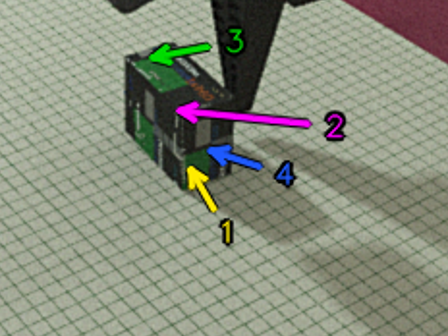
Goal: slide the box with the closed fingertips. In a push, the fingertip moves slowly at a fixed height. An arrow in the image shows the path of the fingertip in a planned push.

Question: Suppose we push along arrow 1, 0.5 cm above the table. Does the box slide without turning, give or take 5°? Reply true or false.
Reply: true
